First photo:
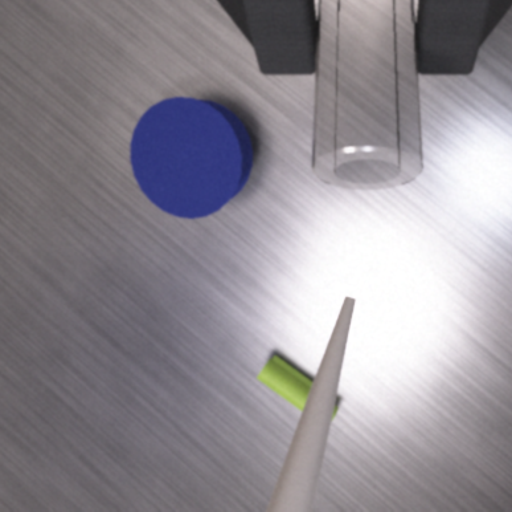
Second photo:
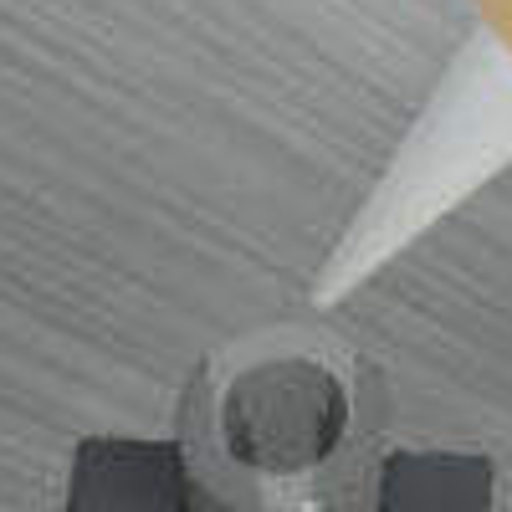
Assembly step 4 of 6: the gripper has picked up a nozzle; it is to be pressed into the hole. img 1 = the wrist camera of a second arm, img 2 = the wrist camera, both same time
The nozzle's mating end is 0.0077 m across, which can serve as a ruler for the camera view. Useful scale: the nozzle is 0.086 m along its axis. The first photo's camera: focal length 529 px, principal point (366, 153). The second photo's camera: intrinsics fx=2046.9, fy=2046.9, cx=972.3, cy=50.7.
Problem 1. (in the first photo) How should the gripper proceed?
Tilt the nozzle's tail end 16 degrees to the right, pivoting on its tip. Shift the nozzle 2.0 mm to the right and 3.2 mm toward the viewer. Then slide it straight in.
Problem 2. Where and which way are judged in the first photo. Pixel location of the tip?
(350, 297)
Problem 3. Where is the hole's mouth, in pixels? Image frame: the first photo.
(367, 172)
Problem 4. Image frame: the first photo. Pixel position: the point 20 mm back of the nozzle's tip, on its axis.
(297, 485)
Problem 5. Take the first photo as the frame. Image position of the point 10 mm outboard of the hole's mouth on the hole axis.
(367, 251)
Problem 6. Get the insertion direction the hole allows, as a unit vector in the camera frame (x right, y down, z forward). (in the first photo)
[-0.01, -0.92, 0.40]
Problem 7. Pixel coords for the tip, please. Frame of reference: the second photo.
(322, 295)
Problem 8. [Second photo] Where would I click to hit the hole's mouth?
(284, 415)
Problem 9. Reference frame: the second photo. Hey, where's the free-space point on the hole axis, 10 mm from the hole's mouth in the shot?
(283, 366)
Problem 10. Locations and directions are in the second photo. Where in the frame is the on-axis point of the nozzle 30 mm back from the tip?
(488, 109)
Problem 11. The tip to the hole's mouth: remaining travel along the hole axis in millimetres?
14.8 mm
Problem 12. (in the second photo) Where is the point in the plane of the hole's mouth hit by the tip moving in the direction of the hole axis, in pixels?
(321, 373)
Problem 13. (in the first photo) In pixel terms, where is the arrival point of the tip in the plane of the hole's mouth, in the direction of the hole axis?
(351, 181)
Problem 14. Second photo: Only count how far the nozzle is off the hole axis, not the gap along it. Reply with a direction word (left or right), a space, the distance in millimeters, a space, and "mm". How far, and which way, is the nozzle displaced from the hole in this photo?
right 2.4 mm
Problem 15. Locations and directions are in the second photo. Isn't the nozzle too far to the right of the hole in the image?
Yes
